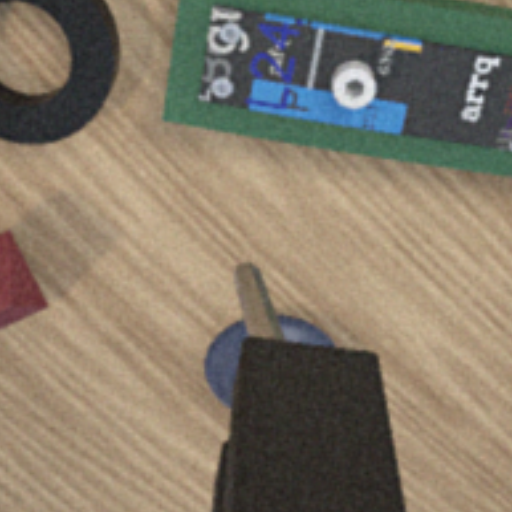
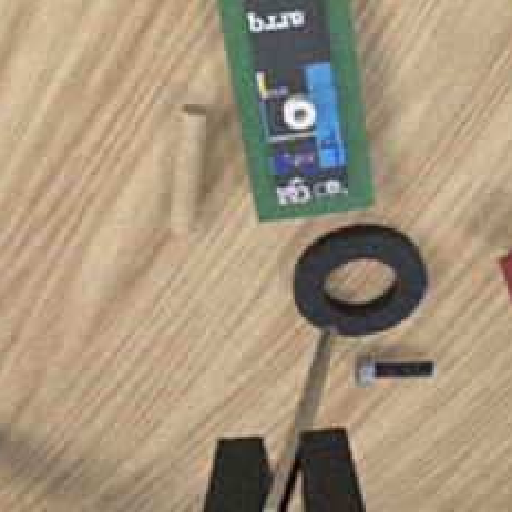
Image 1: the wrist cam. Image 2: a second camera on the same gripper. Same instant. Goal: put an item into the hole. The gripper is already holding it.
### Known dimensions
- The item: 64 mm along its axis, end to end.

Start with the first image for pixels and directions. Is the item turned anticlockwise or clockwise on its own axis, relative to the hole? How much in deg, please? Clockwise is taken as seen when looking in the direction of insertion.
Unclear from this view: somewhere between 28 degrees clockwise and 10 degrees anticlockwise. A closer look or another angle would help.
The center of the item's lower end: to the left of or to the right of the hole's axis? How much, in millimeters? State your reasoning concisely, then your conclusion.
Tip at (246, 273), hole at (354, 89)
Gap along the axis ≈ 86.2 mm
Pushed straight in, it lands at (269, 77)
Its miss has a component of 85.0 px to the left
Scale that way ≈ 4.06 px/mm
Offset = 85.0 / 4.06 = 20.9 mm
So: left, 20.9 mm
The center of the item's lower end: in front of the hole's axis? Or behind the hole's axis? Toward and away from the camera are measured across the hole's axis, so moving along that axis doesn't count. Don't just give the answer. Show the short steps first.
The first image: tip at (246, 273), hole at (354, 89)
The second image: tip at (329, 331), hole at (300, 115)
Let g be the gap along the axis, d the offset away from the first image's camera, and s the offset to the right in the first image
s ≈ -20.9 mm
In the first image it looks 25.8 mm out along the axis: 0.37 g + 0.92 d + 0.13 s = 25.8
In the second image it looks 54.5 mm out along the axis: 0.41 g - 0.22 d - 0.89 s = 54.5
Solving: g = 85.7 mm, d = -3.5 mm
So: in front
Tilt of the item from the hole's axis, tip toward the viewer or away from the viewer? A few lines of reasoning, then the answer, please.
Tip at (246, 273)
10 mm back along its center line: (255, 301)
If it were straight, that would be at (241, 311)
The difference has a component of 8.7 px toward the viewer
At about 5.57 px/mm, that's 8.7 / 5.57 = 1.6 mm
Its rear end leans asin(1.6 / 10) = 9° that way, so its tip points away from the viewer
So: away
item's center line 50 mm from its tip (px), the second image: (288, 467)
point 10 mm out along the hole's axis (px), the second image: (301, 127)
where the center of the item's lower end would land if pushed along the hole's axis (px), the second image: (310, 169)
